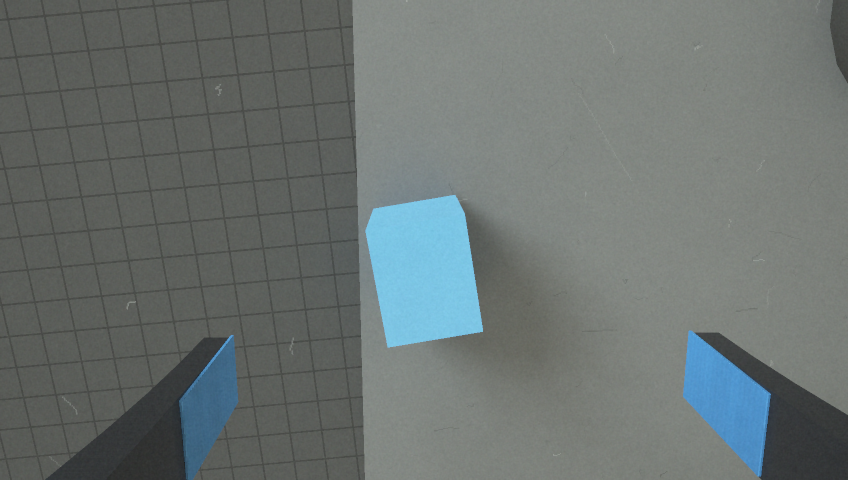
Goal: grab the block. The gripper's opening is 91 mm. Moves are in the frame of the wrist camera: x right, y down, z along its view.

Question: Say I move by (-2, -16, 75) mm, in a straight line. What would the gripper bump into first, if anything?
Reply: The table
